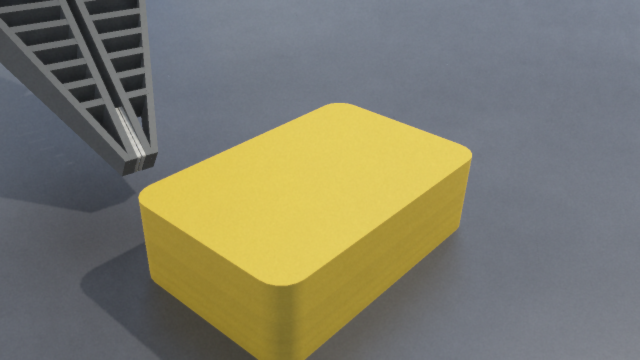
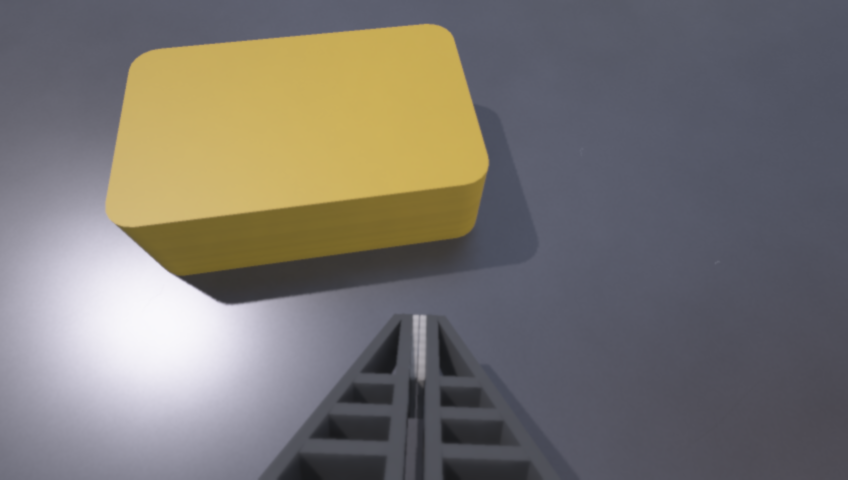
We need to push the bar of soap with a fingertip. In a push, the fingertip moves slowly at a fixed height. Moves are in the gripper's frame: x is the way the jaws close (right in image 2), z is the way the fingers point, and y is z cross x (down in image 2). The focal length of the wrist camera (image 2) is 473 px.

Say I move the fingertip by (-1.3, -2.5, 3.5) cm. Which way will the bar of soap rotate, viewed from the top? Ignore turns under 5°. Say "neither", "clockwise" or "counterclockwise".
counterclockwise

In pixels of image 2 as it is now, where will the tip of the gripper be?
(377, 175)

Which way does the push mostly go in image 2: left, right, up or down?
up

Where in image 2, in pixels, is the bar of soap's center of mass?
(309, 144)

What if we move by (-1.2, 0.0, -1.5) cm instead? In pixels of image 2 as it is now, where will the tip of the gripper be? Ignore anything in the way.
(356, 379)

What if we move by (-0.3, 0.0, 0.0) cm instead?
(407, 333)
